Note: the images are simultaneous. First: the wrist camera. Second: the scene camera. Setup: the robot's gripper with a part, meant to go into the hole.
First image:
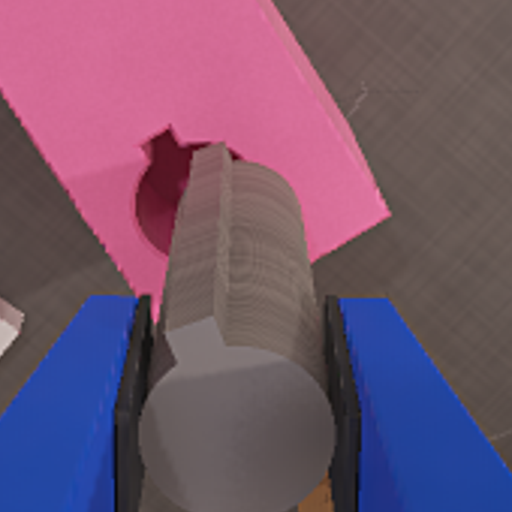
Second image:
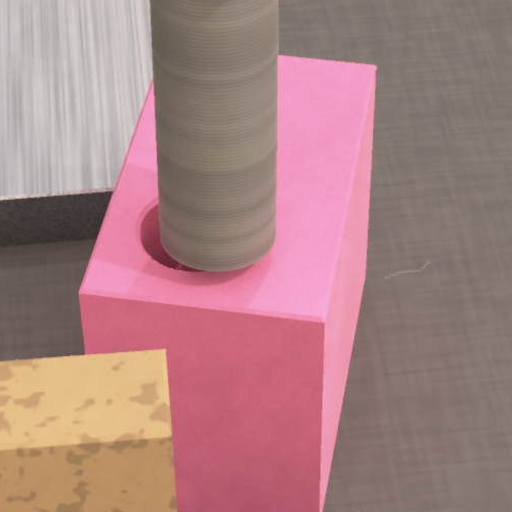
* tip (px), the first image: (239, 221)
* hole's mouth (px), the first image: (198, 206)
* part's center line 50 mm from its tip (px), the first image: (238, 324)
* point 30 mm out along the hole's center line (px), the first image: (202, 273)
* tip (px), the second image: (218, 234)
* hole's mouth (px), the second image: (197, 227)
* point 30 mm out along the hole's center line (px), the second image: (191, 91)
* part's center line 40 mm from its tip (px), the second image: (214, 32)
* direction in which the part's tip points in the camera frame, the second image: [-0.01, 0.77, 0.64]
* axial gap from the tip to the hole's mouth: 3.5 mm
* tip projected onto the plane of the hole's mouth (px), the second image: (218, 249)
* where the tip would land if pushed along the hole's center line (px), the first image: (238, 214)
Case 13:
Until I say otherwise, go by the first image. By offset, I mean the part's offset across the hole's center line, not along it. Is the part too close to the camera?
No.
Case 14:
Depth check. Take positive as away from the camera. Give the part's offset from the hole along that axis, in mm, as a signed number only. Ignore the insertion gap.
+2.0
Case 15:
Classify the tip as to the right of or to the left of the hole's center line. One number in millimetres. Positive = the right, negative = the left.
6.1
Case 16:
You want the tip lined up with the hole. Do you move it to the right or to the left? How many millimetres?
left, 6.1 mm
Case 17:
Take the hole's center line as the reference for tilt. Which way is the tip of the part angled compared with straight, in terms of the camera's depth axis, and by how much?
Away from the camera, 4°
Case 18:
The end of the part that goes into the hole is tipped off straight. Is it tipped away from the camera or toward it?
away
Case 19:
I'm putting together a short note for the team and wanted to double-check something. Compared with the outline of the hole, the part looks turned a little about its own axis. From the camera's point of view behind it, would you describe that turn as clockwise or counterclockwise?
Clockwise
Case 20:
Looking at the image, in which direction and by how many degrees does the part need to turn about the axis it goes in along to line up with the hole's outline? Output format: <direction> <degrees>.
counterclockwise 10
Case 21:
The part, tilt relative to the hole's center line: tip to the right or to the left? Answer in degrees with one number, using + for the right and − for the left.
2
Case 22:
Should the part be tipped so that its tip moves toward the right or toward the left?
Its tip should move toward the left.
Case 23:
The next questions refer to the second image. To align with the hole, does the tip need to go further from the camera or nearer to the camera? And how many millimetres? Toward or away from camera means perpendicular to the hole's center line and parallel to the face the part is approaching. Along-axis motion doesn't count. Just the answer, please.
further, 5.4 mm
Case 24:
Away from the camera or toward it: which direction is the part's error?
Toward the camera.
